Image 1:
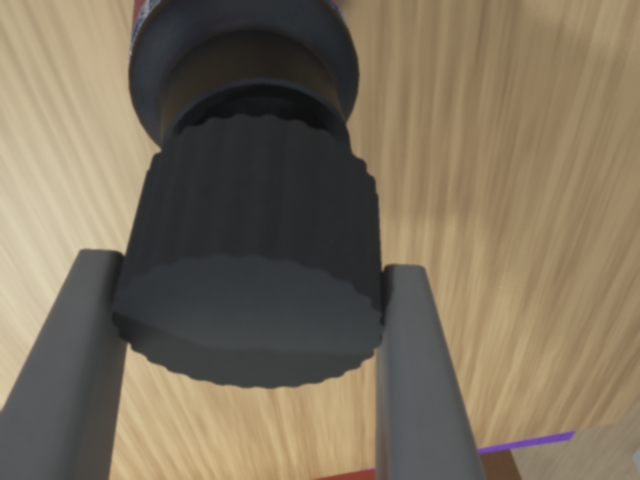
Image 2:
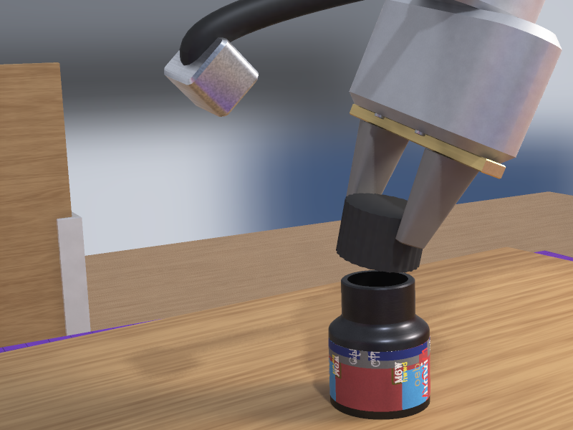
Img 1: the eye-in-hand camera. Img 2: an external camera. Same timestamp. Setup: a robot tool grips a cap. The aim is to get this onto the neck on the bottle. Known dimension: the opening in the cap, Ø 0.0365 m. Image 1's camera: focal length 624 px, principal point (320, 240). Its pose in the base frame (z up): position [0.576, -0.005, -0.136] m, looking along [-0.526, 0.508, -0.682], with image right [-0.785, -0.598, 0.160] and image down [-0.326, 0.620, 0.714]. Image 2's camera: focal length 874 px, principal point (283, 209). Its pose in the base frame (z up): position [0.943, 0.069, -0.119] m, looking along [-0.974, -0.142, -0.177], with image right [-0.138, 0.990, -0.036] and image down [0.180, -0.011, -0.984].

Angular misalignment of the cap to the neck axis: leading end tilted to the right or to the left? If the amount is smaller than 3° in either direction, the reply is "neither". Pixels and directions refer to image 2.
Left
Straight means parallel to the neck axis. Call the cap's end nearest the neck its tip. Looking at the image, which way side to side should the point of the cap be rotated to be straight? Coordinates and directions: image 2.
Right
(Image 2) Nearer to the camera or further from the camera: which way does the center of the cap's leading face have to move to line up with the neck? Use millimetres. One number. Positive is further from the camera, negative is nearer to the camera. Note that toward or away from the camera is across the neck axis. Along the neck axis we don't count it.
0.2
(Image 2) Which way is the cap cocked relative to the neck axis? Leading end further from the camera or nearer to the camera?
Further
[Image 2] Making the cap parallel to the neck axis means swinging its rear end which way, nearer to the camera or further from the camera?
Further
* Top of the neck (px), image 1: (258, 163)
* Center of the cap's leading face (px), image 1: (262, 202)
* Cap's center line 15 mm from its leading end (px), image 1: (255, 272)
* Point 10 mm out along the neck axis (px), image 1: (263, 199)
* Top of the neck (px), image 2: (377, 278)
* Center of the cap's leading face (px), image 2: (377, 257)
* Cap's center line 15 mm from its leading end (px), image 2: (383, 227)
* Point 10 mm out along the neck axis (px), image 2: (377, 258)
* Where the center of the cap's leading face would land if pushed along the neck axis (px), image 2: (377, 278)
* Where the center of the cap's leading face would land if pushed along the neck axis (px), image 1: (257, 163)
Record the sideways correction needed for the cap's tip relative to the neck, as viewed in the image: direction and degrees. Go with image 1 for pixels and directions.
Left, 10.7°
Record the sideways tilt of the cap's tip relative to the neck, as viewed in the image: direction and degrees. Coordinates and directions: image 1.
Right, 10.7°
